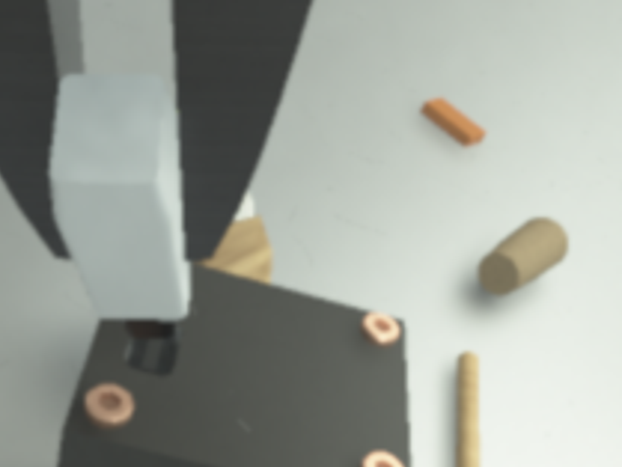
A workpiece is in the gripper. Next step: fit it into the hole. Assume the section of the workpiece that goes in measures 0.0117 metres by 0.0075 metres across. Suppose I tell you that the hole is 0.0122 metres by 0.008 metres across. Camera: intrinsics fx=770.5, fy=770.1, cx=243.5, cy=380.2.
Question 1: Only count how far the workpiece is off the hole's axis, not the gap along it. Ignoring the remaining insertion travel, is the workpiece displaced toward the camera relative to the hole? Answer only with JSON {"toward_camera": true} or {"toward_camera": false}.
{"toward_camera": true}
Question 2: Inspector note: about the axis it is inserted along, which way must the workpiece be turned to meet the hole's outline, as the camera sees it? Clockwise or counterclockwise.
clockwise
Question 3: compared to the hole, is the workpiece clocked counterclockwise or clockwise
counterclockwise
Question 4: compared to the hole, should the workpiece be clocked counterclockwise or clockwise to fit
clockwise
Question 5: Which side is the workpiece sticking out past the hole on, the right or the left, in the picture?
left
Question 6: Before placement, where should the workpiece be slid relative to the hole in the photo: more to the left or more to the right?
It should be slid more to the right.
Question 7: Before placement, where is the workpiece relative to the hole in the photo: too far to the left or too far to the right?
It's too far to the left.
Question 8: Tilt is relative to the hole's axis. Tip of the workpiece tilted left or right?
Right
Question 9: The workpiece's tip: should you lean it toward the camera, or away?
toward
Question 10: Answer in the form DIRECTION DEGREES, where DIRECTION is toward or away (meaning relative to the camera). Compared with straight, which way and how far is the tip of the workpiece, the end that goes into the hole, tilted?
away 22
